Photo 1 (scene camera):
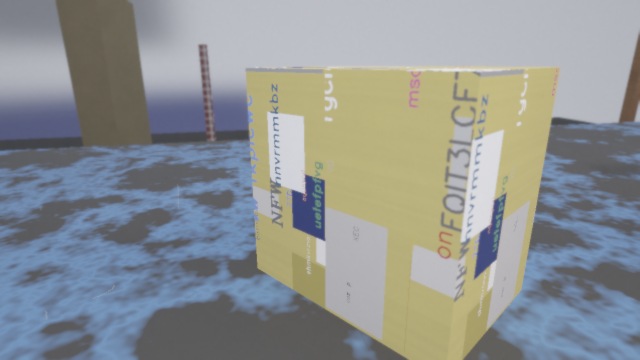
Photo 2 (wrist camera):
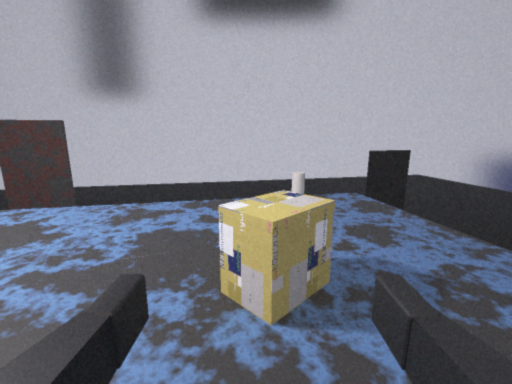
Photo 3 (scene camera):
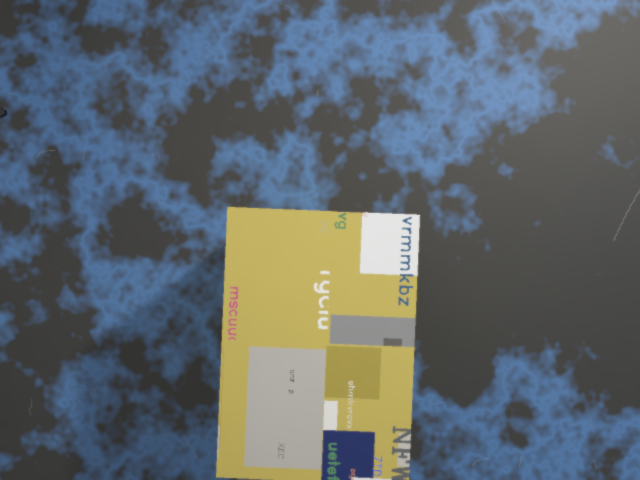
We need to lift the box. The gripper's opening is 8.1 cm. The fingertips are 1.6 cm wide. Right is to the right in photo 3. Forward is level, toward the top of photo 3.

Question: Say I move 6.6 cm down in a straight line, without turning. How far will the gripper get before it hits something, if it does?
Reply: All the way
